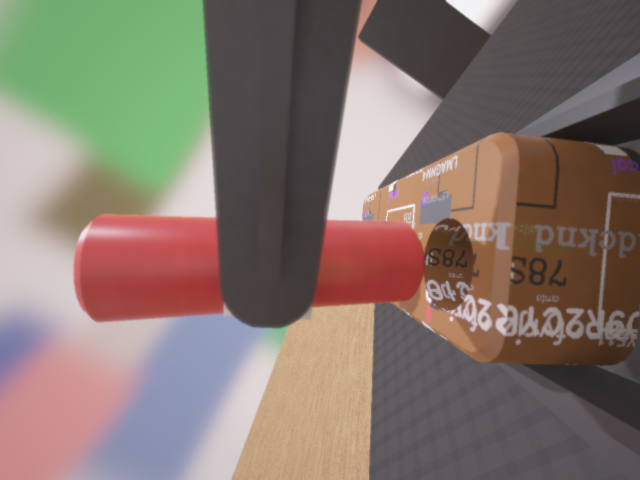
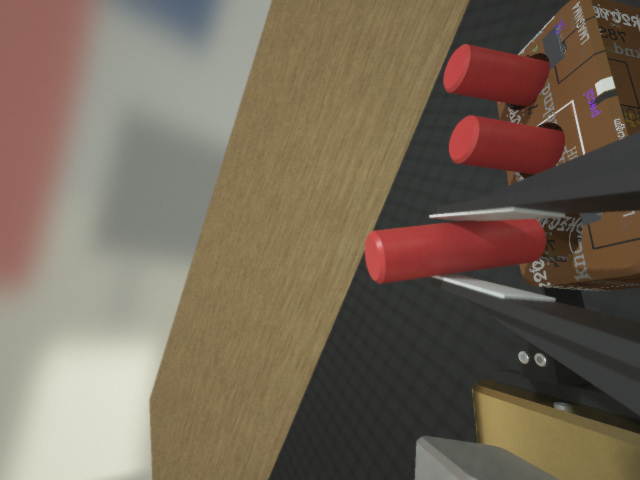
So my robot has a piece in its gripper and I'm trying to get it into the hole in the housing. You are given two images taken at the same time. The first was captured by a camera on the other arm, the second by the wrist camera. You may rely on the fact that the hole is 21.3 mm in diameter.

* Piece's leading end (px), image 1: (403, 260)
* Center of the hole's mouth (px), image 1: (444, 264)
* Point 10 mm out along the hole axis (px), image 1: (402, 261)
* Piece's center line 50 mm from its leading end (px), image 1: (138, 267)
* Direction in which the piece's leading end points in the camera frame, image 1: [0.95, 0.00, 0.30]
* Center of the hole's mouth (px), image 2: (552, 232)
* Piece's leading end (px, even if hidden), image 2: (526, 238)
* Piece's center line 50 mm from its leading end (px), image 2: (389, 255)
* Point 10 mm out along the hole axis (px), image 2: (527, 229)
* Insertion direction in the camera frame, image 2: [0.98, 0.09, 0.15]
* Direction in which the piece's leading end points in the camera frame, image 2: [0.98, -0.11, 0.14]
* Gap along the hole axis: 11.2 mm
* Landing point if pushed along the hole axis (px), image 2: (554, 241)
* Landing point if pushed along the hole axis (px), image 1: (452, 264)
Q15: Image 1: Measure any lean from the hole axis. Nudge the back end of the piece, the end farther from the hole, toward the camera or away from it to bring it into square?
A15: Away from it
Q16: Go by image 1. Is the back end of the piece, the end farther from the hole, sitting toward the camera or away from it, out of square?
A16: Toward the camera
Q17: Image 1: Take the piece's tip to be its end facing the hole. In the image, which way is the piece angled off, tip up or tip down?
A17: Tip up
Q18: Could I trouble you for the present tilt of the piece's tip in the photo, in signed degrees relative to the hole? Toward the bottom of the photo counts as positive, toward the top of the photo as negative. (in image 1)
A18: -4°
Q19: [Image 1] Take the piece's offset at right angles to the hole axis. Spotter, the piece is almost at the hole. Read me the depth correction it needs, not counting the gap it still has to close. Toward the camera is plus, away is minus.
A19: -3.3 mm
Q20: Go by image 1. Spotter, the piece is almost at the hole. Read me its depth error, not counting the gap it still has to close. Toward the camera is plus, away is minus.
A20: +3.3 mm
